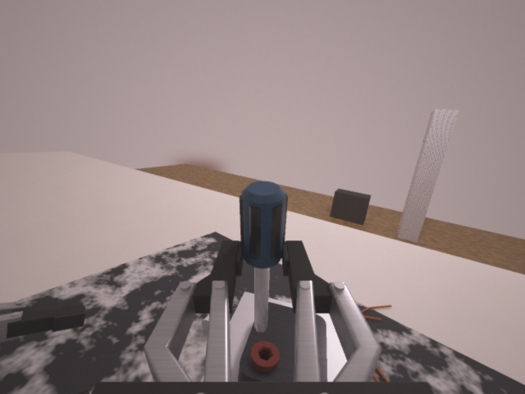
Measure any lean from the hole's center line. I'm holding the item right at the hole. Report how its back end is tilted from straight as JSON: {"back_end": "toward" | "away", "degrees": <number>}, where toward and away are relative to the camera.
{"back_end": "toward", "degrees": 13}

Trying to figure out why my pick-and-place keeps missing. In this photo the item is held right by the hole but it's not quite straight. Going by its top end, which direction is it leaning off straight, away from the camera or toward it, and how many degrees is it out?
Toward the camera, 13°

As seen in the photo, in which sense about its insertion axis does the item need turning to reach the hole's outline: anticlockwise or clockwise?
clockwise

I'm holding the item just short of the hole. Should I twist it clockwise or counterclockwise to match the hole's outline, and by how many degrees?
Clockwise, 14 degrees.

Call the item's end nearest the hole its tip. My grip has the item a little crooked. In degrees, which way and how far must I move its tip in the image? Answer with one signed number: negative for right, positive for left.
4°

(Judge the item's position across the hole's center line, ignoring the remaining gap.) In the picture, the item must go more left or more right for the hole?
More right

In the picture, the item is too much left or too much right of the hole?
Too much left
